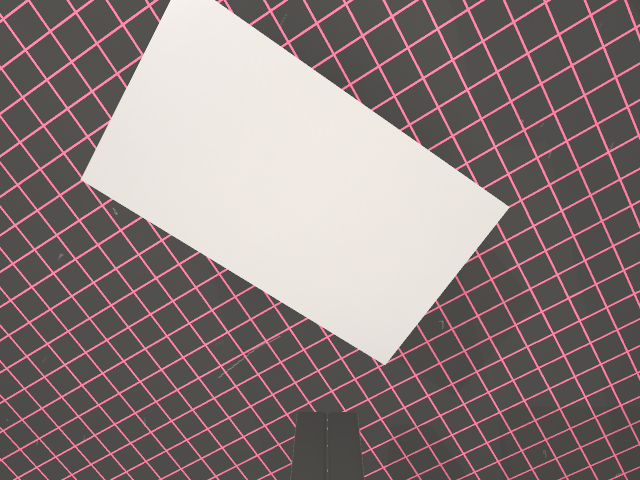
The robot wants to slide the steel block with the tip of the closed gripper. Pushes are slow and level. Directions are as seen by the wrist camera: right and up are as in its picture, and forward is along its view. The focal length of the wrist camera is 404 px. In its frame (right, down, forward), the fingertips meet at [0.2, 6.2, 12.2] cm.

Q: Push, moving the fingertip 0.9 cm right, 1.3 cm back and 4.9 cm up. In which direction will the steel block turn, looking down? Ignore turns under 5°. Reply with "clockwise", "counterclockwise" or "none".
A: counterclockwise

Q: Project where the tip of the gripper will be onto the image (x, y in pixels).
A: [362, 290]

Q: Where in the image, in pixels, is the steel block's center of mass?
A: [303, 179]
